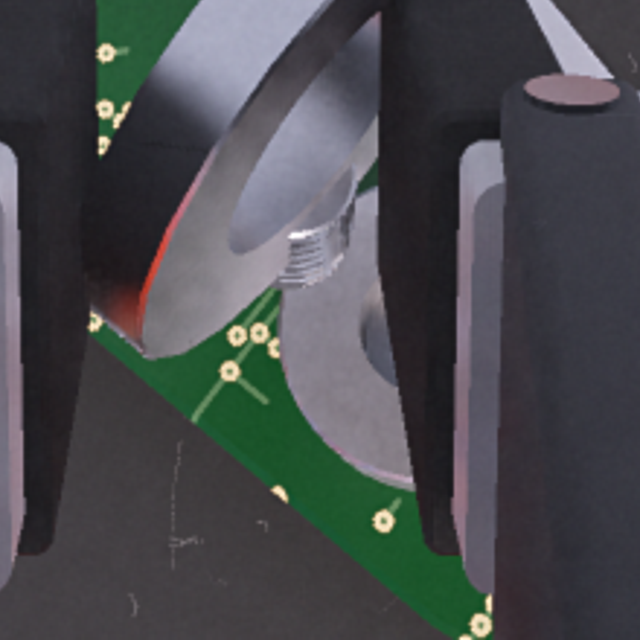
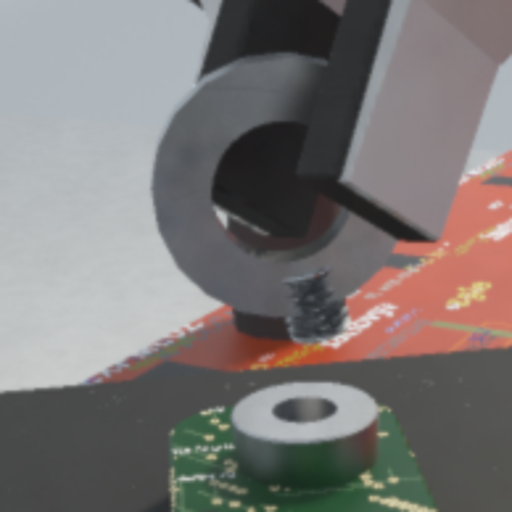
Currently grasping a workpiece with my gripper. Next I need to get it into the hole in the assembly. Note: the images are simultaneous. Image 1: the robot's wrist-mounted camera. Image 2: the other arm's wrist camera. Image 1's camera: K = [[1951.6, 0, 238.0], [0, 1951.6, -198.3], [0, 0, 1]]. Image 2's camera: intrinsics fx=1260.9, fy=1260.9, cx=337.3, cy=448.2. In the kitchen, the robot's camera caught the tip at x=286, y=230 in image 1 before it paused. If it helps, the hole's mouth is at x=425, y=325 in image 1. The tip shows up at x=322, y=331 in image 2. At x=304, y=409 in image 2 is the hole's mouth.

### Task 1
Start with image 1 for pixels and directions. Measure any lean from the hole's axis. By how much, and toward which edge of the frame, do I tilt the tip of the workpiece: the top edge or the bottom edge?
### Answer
10° toward the top edge

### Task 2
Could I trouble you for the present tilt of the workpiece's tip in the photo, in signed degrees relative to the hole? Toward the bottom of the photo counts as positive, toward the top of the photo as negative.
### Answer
+10°

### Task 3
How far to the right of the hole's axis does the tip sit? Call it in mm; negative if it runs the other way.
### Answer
-10

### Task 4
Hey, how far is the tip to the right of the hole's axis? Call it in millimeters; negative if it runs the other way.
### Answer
-10

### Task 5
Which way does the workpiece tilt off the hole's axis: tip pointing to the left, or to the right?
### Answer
Left

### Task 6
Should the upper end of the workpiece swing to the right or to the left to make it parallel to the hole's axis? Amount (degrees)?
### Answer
8 degrees left

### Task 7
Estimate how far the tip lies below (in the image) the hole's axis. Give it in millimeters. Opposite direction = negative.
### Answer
-5
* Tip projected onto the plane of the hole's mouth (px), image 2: x=326, y=433
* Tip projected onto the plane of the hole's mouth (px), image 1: x=311, y=272
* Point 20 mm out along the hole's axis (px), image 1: x=411, y=281
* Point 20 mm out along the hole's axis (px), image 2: x=298, y=297
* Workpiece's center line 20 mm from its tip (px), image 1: x=293, y=120

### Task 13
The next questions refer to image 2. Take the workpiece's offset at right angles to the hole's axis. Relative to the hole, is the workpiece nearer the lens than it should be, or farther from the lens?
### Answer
Nearer

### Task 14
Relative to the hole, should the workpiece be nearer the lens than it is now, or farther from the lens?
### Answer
Farther

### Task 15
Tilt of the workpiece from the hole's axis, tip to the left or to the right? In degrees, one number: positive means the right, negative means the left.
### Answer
12
